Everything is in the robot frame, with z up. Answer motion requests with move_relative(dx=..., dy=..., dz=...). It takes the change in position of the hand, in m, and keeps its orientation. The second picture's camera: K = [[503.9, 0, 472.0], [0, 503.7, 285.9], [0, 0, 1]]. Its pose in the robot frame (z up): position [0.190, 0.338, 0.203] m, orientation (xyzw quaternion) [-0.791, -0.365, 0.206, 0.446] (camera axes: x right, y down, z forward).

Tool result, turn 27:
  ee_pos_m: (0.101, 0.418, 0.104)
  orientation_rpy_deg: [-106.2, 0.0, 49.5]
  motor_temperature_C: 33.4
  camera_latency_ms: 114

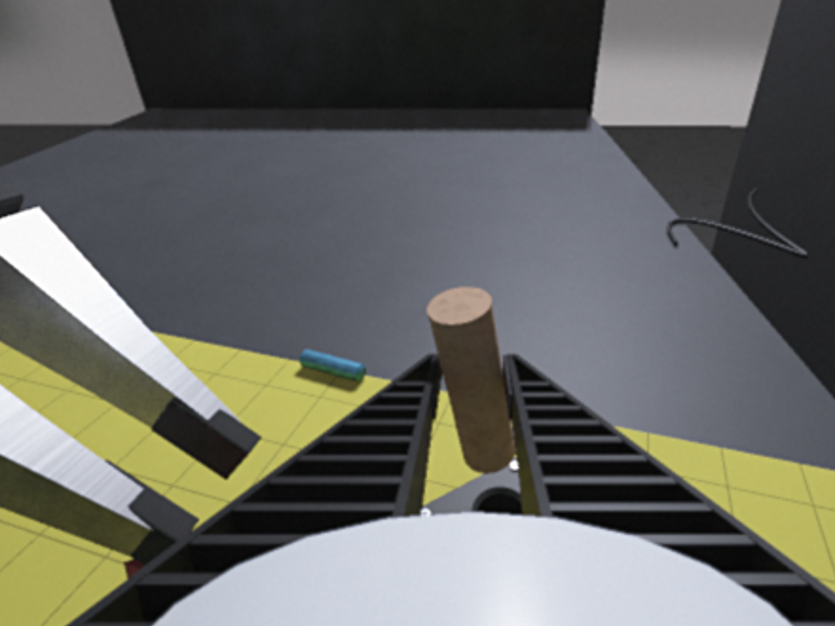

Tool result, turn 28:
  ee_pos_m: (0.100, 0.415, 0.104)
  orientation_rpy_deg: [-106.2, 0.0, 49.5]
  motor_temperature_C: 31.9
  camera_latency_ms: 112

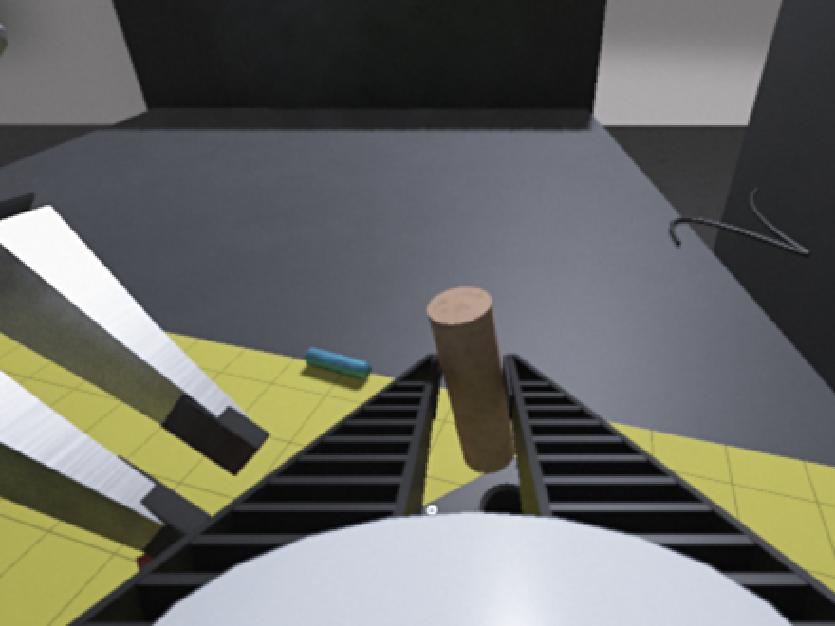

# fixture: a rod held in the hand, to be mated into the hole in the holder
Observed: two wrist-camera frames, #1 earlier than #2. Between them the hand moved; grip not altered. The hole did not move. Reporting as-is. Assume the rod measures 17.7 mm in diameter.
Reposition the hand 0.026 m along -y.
move_relative(dx=0.000, dy=-0.026, dz=0.000)
